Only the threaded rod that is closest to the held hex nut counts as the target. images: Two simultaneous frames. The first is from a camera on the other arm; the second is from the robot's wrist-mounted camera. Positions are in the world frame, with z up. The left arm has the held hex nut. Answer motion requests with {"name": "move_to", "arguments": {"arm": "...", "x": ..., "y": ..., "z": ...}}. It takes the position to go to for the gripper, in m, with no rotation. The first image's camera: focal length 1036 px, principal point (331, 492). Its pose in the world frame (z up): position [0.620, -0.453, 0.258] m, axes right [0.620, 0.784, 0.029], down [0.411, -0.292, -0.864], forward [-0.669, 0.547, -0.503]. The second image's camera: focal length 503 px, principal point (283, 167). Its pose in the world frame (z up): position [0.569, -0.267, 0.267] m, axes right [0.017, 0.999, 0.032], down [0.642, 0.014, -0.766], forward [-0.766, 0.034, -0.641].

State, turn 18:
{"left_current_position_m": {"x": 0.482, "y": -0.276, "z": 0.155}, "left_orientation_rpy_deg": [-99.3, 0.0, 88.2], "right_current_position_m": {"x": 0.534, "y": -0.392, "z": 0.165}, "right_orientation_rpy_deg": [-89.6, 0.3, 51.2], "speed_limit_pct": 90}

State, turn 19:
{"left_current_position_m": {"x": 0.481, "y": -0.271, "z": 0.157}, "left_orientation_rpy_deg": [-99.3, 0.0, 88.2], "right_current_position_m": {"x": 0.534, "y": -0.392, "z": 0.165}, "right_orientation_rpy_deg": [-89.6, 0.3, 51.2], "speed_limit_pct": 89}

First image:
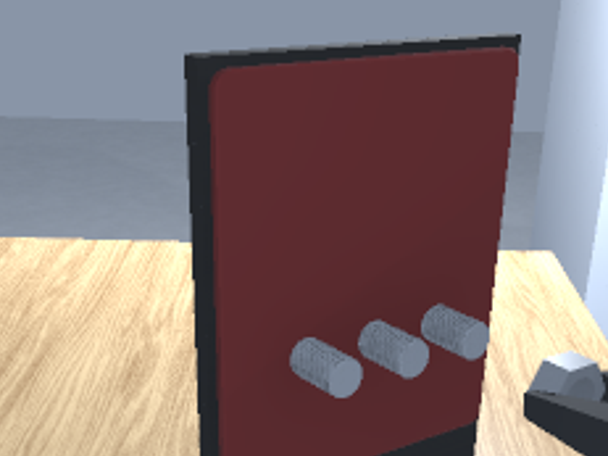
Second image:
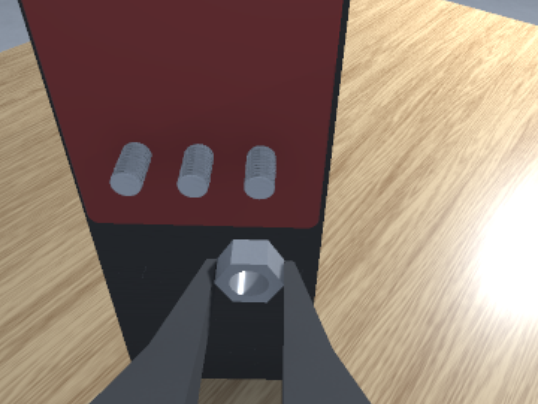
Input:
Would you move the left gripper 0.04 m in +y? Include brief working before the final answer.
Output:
Now at {"x": 0.481, "y": -0.271, "z": 0.157}
Move by {"x": 0.000, "y": 0.040, "z": 0.000}
x: 0.481 + 0.000 = 0.481
y: -0.271 + 0.040 = -0.231
z: 0.157 + 0.000 = 0.157
Answer: {"name": "move_to", "arguments": {"arm": "left", "x": 0.481, "y": -0.231, "z": 0.157}}
